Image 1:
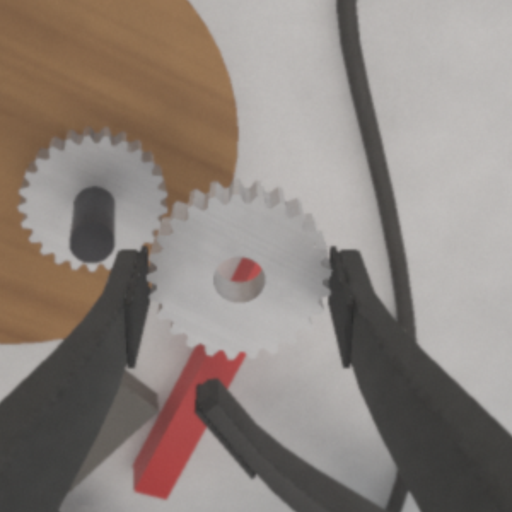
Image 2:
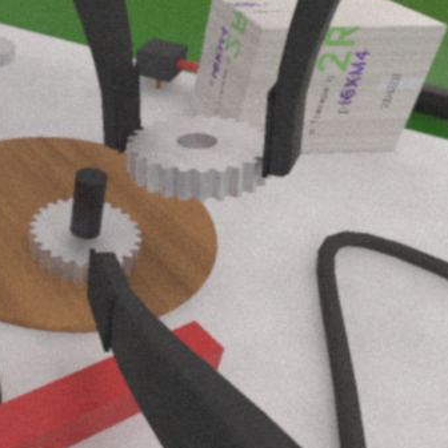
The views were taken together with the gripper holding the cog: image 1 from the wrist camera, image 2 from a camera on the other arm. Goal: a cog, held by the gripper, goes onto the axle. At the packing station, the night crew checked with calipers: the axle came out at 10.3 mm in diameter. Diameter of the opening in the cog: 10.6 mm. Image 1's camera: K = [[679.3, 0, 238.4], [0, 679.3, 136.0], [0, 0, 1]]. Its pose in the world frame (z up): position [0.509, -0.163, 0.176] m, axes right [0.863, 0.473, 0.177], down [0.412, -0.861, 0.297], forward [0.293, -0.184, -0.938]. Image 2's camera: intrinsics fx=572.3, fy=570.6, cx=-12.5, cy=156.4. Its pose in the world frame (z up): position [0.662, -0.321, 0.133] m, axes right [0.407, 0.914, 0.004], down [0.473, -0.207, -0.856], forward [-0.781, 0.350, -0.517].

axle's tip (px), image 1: (92, 243)
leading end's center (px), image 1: (239, 260)
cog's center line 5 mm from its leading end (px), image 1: (239, 271)
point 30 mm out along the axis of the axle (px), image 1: (88, 315)
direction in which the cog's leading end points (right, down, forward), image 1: [0.00, -0.30, 0.95]
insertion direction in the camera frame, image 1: [-0.18, -0.30, 0.94]
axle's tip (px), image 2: (91, 175)
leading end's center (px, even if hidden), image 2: (196, 168)
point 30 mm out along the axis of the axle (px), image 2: (101, 90)
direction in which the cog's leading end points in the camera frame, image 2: [0.14, 0.90, 0.42]
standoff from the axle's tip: 14.7 mm
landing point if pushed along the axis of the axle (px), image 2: (186, 210)
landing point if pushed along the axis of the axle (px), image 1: (228, 230)
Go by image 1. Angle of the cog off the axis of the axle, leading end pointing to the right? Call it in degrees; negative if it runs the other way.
10
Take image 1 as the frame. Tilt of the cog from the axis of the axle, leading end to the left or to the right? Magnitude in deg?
10° right
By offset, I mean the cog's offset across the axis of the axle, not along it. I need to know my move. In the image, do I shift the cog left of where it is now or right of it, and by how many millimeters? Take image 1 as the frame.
Left of it, 31.1 mm
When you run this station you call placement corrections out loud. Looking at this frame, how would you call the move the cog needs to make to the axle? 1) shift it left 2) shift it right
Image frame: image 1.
1
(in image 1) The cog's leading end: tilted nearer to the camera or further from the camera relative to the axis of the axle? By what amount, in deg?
1° further
